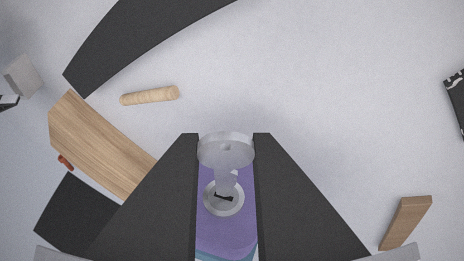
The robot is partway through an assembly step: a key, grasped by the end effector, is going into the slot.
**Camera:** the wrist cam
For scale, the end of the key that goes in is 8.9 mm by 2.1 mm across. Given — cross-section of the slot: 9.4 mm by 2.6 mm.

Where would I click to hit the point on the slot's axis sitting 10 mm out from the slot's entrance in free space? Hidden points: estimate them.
(223, 187)
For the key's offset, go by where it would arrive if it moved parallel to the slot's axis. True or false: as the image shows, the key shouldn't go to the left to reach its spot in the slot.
False
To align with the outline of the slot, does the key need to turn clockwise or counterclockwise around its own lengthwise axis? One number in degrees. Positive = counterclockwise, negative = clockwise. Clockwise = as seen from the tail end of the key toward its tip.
-19
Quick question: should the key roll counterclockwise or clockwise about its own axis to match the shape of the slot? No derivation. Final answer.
clockwise
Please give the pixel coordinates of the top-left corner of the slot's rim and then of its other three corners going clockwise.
(215, 191), (233, 197), (232, 201), (213, 196)
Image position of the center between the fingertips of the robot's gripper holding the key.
(225, 138)
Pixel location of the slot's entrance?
(223, 196)
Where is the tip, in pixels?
(226, 194)
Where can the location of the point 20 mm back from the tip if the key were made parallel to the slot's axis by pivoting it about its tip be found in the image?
(226, 173)
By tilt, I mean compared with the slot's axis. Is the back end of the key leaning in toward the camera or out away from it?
toward
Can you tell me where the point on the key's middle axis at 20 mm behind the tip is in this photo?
(226, 175)
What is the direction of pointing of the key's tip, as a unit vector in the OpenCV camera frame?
[-0.01, 0.60, 0.80]
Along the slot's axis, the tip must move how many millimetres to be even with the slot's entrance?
3 mm
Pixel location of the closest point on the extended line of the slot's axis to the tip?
(223, 194)
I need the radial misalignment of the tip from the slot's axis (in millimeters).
1
